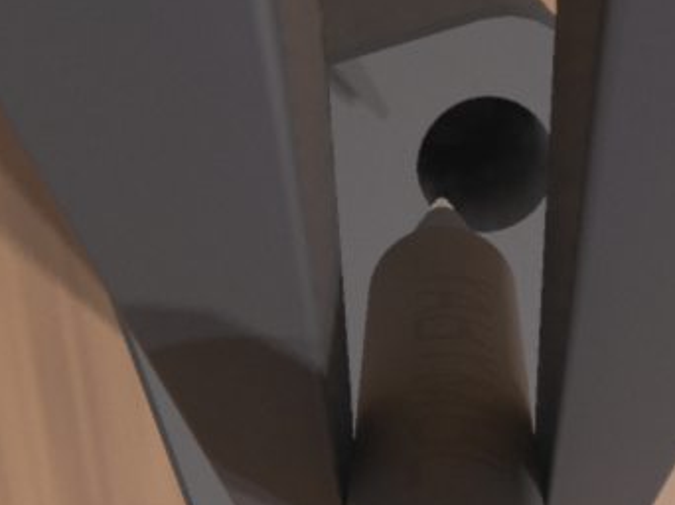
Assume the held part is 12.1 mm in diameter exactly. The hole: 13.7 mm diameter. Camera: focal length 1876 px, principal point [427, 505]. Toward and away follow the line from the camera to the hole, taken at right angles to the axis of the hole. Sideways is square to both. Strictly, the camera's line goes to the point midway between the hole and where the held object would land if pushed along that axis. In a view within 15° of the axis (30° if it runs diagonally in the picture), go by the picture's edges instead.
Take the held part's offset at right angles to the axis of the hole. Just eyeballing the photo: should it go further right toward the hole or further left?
It should go further right.

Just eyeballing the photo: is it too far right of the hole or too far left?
It's too far left.

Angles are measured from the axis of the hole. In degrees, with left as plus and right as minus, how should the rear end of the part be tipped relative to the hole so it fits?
-6°

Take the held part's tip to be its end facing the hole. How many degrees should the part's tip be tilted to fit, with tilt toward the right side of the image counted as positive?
-6°

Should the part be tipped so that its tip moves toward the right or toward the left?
Its tip should move toward the left.
